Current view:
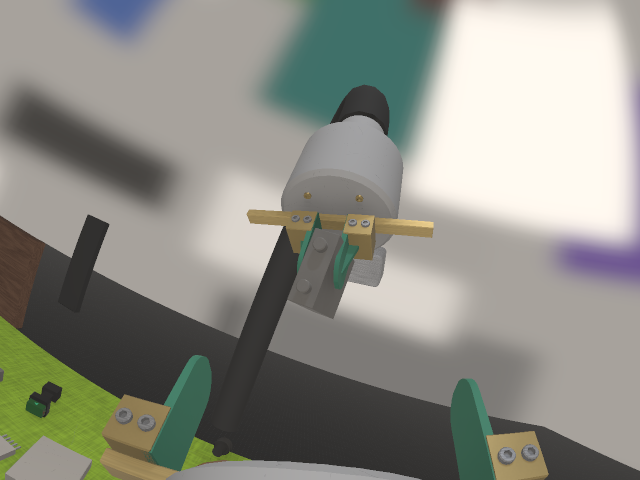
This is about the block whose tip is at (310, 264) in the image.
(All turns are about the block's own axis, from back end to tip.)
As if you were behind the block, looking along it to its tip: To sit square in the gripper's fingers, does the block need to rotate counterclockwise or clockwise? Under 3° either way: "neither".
Clockwise

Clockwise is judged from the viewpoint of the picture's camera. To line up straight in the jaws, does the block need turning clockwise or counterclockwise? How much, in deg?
Counterclockwise, 12.1°

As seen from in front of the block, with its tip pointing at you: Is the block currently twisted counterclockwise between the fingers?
No

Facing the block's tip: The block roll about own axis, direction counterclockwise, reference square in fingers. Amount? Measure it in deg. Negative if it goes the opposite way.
-12.1
